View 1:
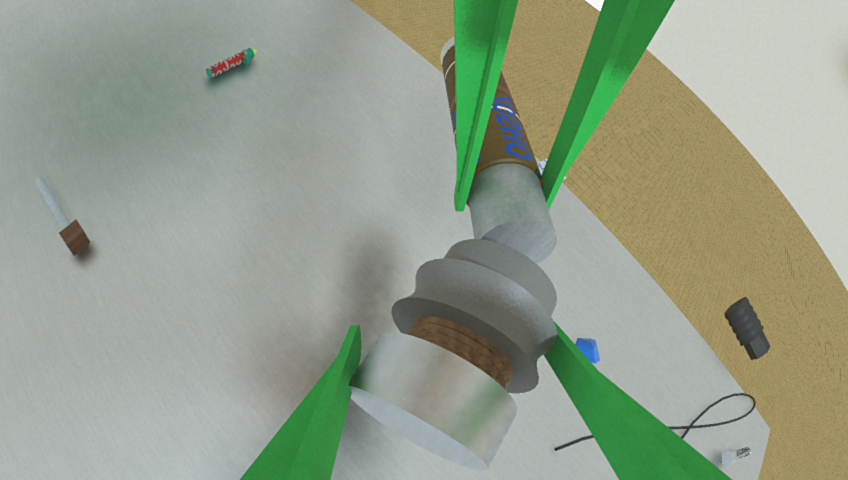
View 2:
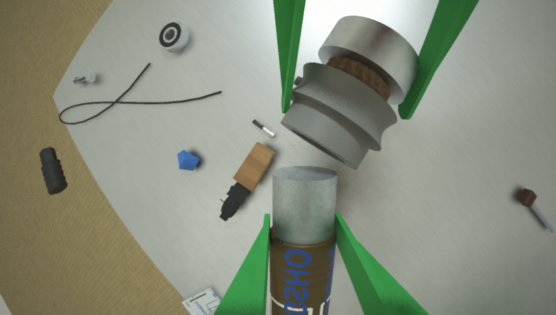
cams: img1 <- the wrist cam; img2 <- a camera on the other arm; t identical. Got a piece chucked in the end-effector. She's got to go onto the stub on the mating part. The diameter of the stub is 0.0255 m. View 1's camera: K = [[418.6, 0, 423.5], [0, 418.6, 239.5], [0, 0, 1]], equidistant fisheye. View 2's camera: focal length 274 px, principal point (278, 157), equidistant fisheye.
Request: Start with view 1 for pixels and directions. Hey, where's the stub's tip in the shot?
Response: (517, 247)

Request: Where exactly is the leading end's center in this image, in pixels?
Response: (500, 282)

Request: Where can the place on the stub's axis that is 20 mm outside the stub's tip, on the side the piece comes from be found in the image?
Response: (529, 302)

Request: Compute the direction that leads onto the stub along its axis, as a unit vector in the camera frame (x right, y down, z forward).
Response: [-0.04, -0.77, 0.64]

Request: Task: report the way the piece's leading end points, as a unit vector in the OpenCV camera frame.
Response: [0.50, -0.70, 0.52]

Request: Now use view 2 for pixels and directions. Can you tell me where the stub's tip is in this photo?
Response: (304, 172)

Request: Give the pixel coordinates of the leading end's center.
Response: (318, 146)

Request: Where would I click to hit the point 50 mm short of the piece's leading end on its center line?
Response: (376, 49)

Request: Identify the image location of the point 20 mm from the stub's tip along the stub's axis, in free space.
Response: (305, 121)

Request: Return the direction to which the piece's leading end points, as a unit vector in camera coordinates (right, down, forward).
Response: [-0.53, 0.85, 0.05]

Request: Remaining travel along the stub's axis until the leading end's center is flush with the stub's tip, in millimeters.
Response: 9.7 mm

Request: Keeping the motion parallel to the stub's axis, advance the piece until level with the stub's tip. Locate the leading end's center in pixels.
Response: (317, 169)

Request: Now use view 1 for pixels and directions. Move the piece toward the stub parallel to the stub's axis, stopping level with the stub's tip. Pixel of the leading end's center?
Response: (495, 256)

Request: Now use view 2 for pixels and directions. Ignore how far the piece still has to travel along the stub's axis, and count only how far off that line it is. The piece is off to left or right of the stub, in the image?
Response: Right

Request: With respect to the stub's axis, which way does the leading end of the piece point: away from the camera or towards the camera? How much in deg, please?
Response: Towards, 11 degrees

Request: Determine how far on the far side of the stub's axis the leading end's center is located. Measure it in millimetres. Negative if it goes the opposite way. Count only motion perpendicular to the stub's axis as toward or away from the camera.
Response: 5.6

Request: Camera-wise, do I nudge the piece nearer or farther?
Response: nearer

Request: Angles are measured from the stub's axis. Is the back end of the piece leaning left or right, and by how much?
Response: Right, 31°

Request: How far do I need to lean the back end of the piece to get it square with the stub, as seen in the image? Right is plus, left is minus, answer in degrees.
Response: -31°
